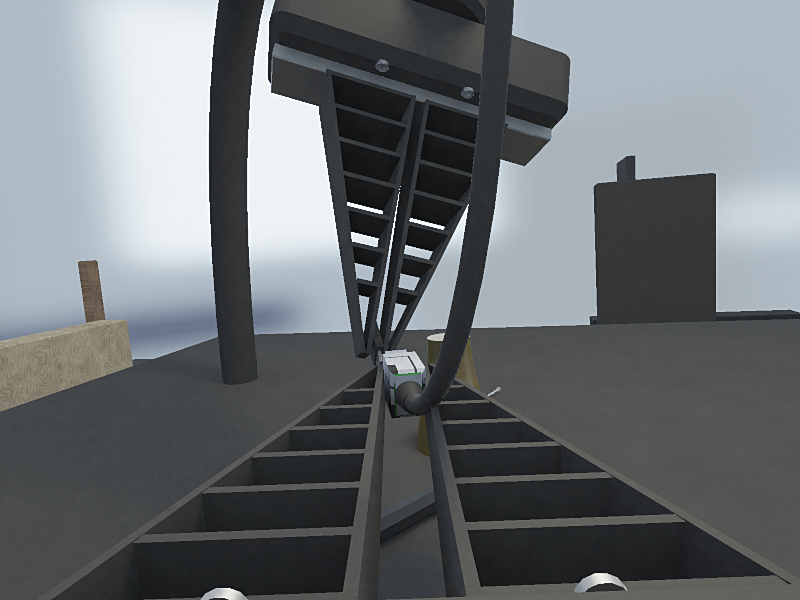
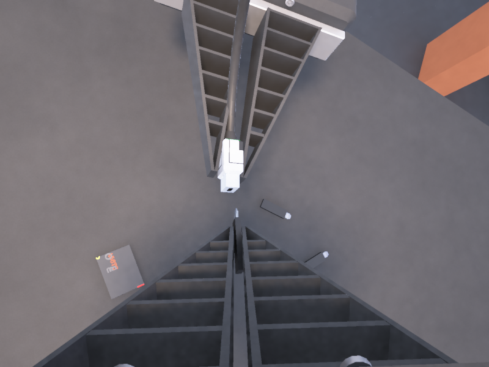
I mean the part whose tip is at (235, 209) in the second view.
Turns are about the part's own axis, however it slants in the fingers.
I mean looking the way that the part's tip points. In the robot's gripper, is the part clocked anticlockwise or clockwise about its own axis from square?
Clockwise

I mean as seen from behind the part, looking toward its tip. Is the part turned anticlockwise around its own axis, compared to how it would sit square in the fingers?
No
